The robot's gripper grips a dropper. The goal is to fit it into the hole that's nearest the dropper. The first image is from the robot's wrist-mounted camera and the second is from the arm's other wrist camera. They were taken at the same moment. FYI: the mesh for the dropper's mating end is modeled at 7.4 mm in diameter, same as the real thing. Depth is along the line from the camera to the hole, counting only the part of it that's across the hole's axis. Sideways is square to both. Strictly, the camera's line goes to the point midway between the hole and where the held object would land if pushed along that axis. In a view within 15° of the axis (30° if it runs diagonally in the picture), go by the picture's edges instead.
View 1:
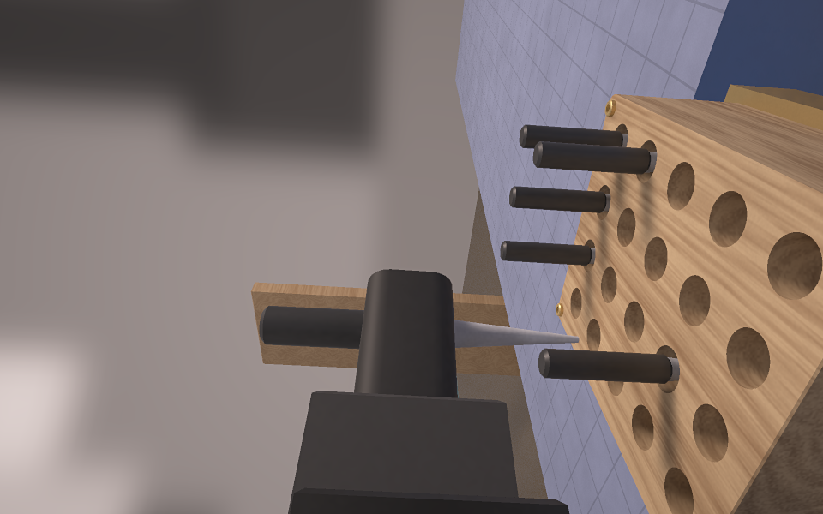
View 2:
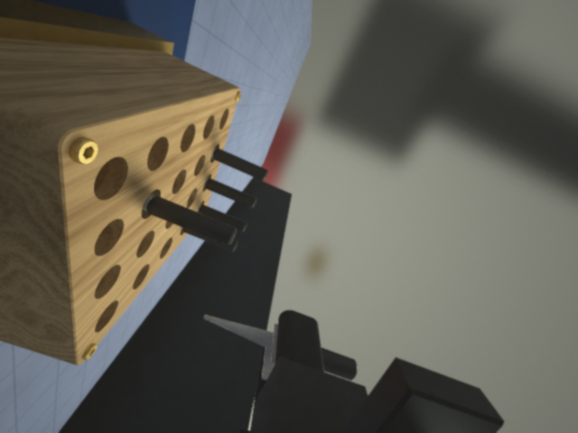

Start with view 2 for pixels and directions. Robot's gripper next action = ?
It's lined up and straight, so guide it straight in.
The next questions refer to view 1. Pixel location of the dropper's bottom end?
(577, 339)
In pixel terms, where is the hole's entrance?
(746, 357)
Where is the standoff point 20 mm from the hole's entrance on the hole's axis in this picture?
(665, 353)
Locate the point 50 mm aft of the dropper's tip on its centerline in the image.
(366, 329)
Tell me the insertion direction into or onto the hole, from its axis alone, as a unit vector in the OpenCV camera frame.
[1.00, 0.06, 0.04]
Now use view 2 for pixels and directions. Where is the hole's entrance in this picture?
(108, 281)
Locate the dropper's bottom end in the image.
(204, 316)
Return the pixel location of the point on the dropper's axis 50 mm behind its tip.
(307, 353)
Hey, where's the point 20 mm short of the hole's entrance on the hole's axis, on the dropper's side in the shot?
(155, 298)
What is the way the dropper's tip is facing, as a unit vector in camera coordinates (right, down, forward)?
[-0.92, -0.39, -0.11]
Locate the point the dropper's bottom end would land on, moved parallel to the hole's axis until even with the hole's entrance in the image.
(110, 282)
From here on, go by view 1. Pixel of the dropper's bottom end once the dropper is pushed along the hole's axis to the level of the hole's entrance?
(747, 348)
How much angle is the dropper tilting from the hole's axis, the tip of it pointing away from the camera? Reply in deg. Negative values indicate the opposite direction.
0
